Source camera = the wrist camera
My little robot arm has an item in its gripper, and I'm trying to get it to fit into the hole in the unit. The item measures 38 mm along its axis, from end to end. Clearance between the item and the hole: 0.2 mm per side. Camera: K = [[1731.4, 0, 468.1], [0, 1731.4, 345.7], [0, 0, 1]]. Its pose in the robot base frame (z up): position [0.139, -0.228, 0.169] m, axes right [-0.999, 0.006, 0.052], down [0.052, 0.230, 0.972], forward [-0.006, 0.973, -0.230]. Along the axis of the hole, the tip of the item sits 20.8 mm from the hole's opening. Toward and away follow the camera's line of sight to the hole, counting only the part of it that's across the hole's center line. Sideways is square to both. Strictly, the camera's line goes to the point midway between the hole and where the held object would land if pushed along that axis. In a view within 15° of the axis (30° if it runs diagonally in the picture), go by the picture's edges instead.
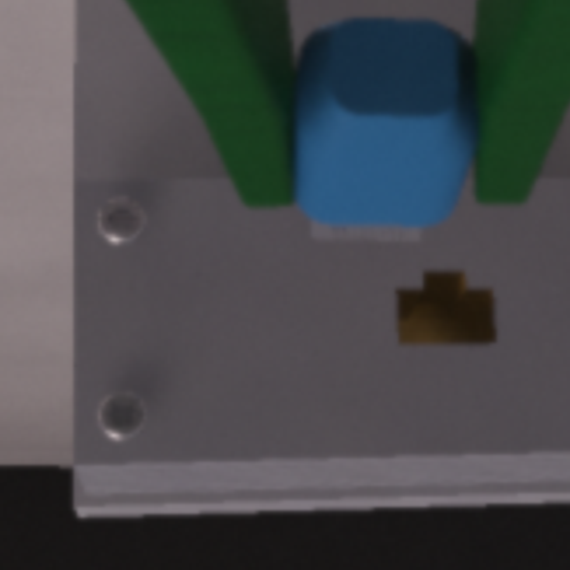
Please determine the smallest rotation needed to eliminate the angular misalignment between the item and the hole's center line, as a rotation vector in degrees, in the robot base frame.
[-1, 0, -2]
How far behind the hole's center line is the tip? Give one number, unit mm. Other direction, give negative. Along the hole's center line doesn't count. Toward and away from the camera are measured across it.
1.3
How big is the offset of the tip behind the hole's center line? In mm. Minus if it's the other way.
1.3
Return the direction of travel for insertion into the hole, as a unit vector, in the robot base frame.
[0.15, 0.99, 0.00]
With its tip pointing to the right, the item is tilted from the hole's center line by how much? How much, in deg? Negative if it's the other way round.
2
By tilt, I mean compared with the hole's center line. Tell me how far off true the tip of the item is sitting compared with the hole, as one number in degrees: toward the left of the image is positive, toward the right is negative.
-2°
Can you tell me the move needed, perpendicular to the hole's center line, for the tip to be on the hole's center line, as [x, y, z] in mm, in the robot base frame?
[-11.1, 1.7, 6.4]
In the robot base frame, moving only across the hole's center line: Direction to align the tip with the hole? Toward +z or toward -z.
+z
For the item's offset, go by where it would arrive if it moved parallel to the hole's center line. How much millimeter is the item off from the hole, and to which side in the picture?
12.9 mm to the left
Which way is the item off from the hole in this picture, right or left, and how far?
Left, 12.9 mm
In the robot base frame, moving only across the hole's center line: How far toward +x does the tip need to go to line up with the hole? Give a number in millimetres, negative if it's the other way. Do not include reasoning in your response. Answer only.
-11.1
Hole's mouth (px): (446, 316)
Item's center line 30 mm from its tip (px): (387, 103)
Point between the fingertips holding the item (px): (384, 131)
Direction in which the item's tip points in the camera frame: [-0.12, 0.26, 0.96]
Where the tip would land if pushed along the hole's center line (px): (351, 265)
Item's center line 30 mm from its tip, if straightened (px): (396, 111)
